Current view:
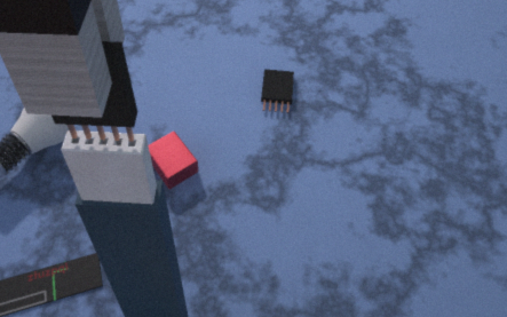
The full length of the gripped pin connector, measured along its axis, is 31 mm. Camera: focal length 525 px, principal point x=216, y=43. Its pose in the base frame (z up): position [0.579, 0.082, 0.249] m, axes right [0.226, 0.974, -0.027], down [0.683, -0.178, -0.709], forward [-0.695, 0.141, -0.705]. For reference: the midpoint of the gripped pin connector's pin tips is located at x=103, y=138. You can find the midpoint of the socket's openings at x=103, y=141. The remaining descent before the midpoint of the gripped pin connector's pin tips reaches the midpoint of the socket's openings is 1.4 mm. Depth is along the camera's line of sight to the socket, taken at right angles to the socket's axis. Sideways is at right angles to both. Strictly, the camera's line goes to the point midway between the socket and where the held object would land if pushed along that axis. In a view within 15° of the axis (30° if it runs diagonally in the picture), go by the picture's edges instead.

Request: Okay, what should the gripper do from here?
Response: It's lined up and straight, so push it straight in.
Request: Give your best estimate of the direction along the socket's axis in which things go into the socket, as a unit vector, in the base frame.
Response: [0.00, 0.00, -1.00]
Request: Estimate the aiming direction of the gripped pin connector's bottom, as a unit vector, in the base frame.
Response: [0.00, 0.01, -1.00]
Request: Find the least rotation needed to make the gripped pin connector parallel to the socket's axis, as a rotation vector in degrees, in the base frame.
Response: [0, 0, 0]
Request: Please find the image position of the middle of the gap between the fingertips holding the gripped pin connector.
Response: x=79, y=75
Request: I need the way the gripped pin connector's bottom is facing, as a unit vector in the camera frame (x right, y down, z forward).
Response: [0.04, 0.71, 0.70]
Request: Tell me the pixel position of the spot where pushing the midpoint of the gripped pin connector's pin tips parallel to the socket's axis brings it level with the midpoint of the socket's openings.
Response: x=104, y=141
